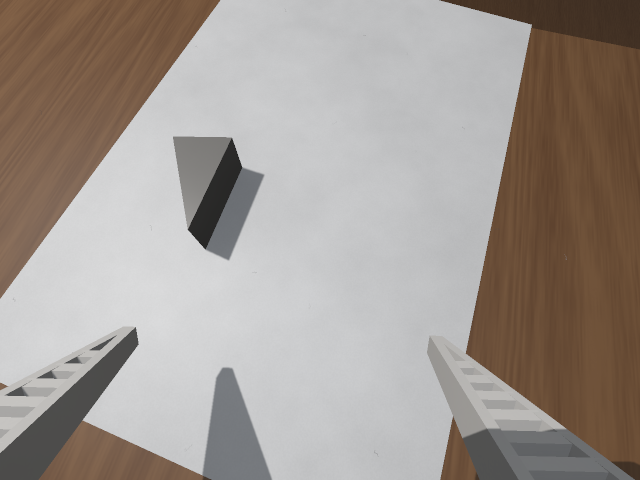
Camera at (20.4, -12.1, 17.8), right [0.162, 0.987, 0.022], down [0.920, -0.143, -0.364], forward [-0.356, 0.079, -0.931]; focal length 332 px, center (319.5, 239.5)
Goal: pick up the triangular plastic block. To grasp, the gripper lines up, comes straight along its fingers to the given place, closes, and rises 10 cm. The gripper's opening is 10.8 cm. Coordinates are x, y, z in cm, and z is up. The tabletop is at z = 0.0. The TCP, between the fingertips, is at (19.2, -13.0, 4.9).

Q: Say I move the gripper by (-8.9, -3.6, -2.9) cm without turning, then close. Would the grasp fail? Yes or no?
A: No

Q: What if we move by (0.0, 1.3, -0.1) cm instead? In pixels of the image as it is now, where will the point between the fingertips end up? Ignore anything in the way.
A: (317, 334)

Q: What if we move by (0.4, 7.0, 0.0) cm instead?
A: (466, 320)

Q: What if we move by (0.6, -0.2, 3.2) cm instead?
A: (269, 354)
